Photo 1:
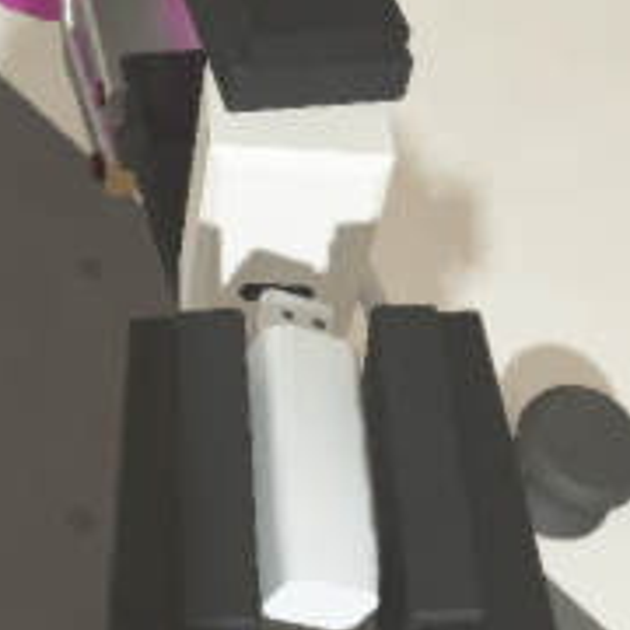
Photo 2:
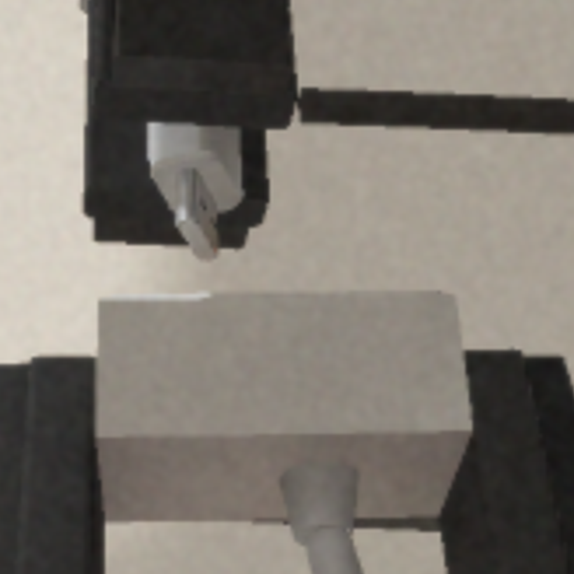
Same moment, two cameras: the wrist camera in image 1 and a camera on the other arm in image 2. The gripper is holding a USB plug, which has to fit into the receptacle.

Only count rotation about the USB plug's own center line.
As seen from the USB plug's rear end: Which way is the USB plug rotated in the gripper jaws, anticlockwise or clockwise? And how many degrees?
Clockwise, 25.4 deg
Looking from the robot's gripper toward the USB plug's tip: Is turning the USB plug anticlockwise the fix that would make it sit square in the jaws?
Yes
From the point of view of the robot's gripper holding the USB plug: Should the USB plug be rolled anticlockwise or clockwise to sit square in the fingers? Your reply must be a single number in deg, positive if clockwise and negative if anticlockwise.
-25.4
